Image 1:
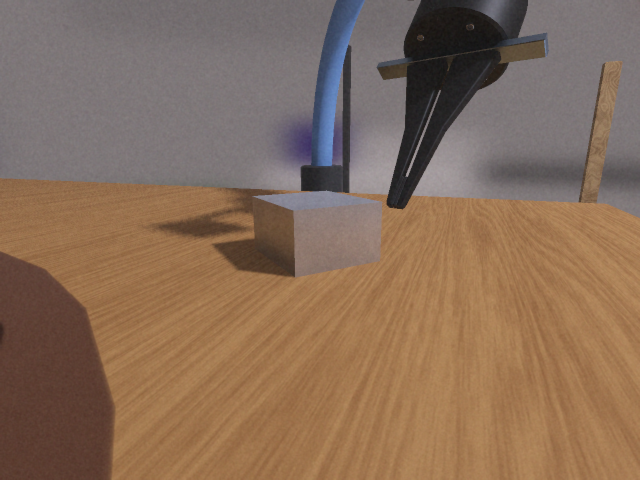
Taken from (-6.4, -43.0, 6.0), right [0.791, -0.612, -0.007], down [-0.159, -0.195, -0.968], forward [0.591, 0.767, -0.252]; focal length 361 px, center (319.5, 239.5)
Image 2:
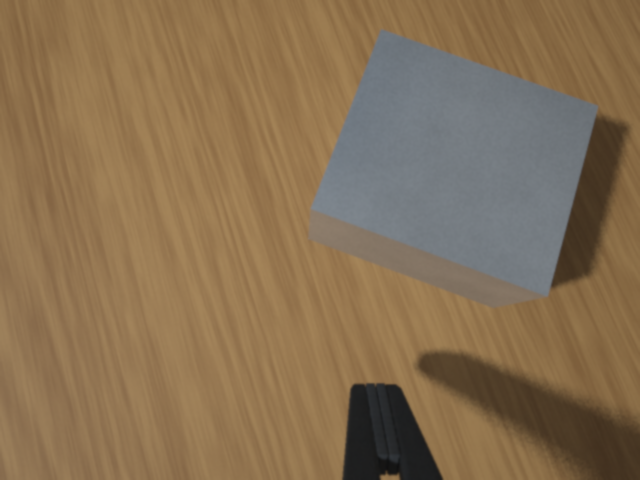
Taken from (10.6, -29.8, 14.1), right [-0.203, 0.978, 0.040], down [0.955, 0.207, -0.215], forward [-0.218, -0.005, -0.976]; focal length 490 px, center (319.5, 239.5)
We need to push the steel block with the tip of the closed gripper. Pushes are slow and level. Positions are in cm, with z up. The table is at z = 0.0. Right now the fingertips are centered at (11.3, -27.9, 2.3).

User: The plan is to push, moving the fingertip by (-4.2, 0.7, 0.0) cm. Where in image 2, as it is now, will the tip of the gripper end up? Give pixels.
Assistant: (430, 227)

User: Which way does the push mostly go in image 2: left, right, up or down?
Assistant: up

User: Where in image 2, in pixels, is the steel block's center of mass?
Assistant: (440, 178)

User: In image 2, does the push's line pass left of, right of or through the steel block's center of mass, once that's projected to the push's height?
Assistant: Through it

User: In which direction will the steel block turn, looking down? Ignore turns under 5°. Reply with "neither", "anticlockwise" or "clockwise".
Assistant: neither

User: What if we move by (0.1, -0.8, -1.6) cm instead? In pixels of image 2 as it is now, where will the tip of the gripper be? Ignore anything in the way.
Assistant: (335, 385)

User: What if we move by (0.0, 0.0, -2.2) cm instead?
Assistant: (362, 384)
